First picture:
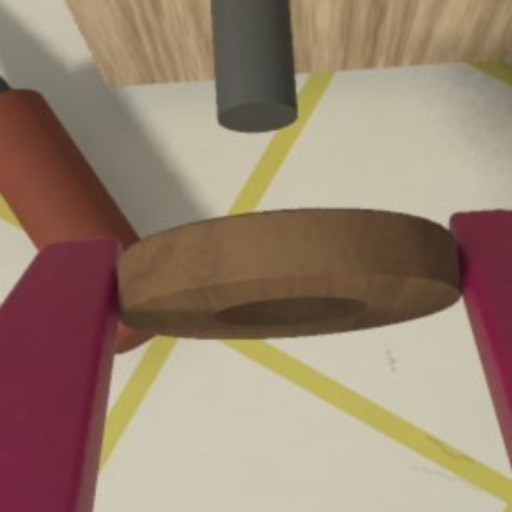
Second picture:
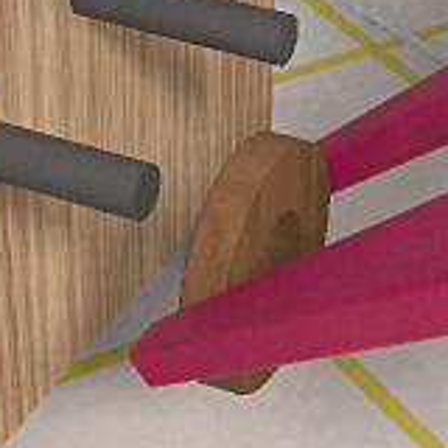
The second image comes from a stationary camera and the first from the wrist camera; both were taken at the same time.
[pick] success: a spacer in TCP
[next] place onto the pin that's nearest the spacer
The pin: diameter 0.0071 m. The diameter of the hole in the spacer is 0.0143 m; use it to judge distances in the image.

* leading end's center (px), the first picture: (287, 256)
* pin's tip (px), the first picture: (257, 118)
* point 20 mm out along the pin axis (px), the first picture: (272, 343)
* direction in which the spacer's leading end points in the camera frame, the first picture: [-0.07, -0.98, 0.18]
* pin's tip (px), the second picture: (146, 192)
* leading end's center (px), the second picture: (236, 257)
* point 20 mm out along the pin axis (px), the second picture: (301, 236)
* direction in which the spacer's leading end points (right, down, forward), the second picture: [-0.92, -0.25, 0.29]
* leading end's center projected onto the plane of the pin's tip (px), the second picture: (154, 233)
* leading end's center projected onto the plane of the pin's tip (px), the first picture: (279, 144)

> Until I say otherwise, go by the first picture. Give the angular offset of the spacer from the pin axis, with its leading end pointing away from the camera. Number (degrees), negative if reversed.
1

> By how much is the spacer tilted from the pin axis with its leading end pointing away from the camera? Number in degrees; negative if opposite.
1

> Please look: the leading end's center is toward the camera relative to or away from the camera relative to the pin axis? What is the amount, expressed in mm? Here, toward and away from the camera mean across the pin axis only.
7.0 mm away

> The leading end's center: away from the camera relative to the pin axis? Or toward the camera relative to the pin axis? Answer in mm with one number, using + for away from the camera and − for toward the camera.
7.0

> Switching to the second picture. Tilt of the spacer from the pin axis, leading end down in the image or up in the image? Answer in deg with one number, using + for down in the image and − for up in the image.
1
